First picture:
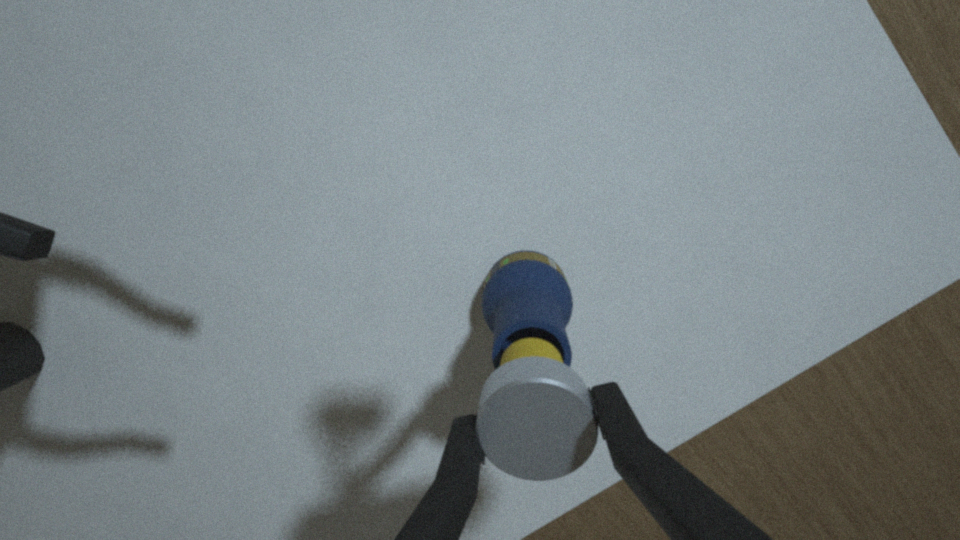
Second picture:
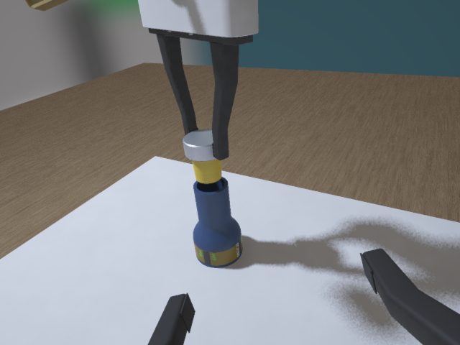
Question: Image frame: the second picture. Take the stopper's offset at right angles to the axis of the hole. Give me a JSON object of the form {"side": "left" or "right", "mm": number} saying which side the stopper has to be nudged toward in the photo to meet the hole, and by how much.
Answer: {"side": "right", "mm": 0.8}
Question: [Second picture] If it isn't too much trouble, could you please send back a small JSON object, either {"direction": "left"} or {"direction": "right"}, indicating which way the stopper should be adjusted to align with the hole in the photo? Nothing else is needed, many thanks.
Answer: {"direction": "right"}
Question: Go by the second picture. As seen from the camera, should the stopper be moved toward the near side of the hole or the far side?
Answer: far
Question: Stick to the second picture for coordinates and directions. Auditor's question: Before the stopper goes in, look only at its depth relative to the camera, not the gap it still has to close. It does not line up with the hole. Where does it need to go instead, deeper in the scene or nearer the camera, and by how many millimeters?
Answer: Deeper in the scene, 0.8 mm
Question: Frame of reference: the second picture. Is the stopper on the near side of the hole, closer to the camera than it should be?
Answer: Yes
